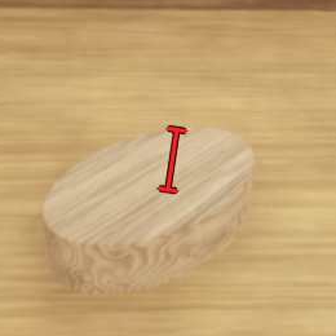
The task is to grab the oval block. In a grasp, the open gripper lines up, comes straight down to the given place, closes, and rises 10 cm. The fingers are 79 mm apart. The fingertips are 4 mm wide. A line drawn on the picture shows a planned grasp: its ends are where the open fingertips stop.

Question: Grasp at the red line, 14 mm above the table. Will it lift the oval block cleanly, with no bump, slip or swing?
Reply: No
